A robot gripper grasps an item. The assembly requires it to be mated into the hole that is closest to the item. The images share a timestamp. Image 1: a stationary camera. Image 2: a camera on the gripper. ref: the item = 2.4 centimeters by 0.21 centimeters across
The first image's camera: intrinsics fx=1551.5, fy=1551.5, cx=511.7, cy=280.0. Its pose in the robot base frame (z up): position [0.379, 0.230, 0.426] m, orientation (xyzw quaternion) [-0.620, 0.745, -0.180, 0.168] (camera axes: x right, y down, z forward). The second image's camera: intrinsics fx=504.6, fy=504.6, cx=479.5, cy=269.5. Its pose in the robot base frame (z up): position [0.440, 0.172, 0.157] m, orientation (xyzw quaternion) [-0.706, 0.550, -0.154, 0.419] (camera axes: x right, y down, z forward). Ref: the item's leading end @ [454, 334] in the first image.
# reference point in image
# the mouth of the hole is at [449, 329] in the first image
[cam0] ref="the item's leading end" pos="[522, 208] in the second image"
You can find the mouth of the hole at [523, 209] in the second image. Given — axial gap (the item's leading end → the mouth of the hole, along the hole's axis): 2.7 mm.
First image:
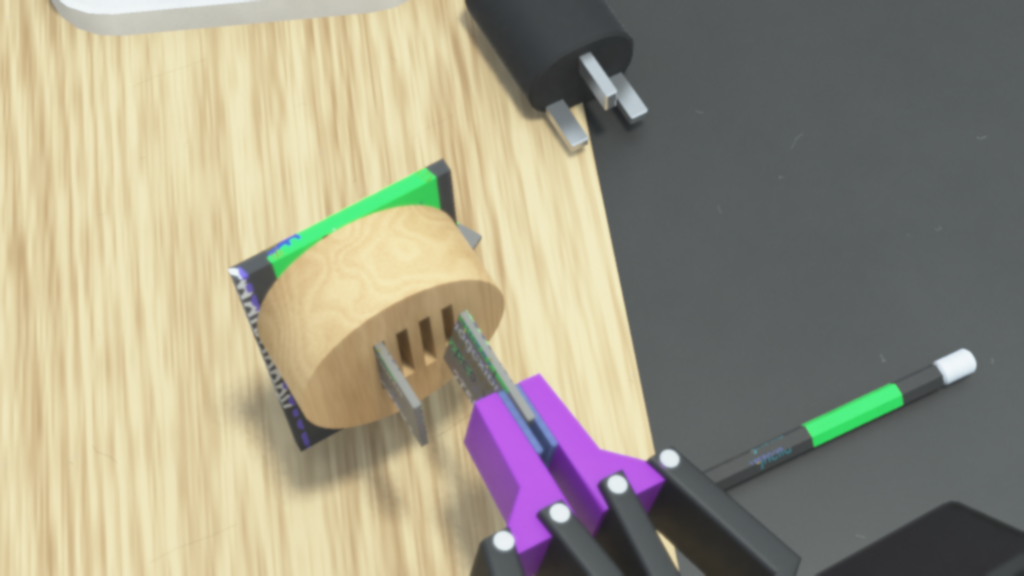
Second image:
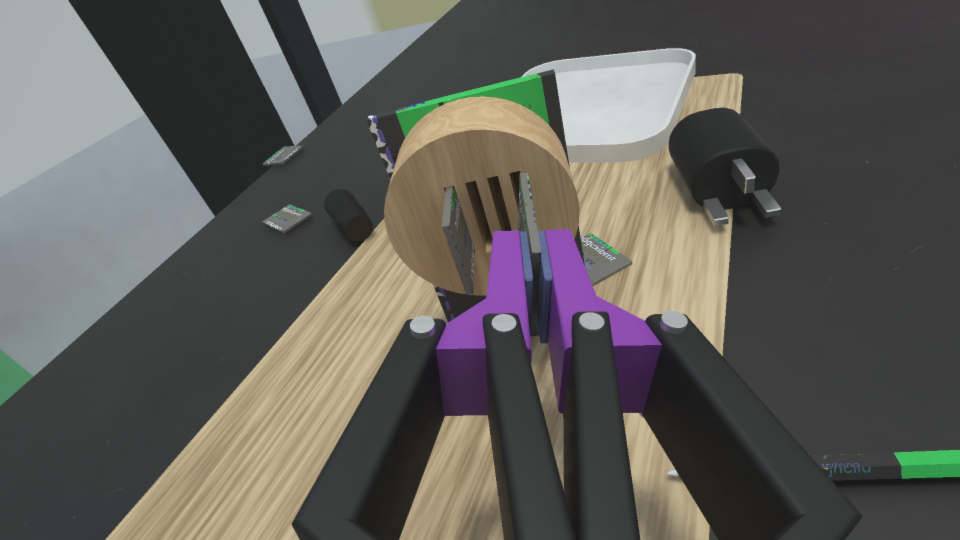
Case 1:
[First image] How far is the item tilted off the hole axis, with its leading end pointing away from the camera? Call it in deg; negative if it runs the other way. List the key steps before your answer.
Leading end at [454, 334]
10 mm back along its center line: [474, 366]
If it were straight, that would be at [474, 364]
The difference has a component of 1.6 px further from the camera
At about 1.59 px/mm, that's 1.6 / 1.59 = 1.0 mm
Its back end leans asin(1.0 / 10) = 6° that way, so its leading end points nearer to the camera
So: -6

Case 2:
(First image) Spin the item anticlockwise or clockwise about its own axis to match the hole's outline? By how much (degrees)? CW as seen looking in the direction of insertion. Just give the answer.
12° anticlockwise

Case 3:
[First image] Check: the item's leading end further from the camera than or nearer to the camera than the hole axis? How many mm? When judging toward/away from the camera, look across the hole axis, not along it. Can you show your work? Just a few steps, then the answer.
The first image: leading end at [454, 334], hole at [449, 329]
The second image: leading end at [522, 208], hole at [523, 209]
Let g be the gap along the axis, d the offset away from the first image's camera, and s the offset to the right in the first image
s ≈ 0.3 mm
In the first image it looks 1.6 mm out along the axis: 0.91 g + 0.42 d = 1.6
In the second image it looks -0.3 mm out along the axis: 0.53 g + 0.82 d - 0.24 s = -0.3
Solving: g = 2.7 mm, d = -2.0 mm
So: 2.0 mm nearer
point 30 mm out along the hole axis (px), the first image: [511, 423]
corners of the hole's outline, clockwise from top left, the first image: [441, 309], [452, 303], [457, 348], [447, 354]
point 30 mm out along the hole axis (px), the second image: [531, 273]
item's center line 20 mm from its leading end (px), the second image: [529, 255]
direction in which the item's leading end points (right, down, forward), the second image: [-0.03, -0.69, 0.72]
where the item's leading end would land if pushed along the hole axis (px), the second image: [521, 203]
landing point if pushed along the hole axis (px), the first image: [448, 326]
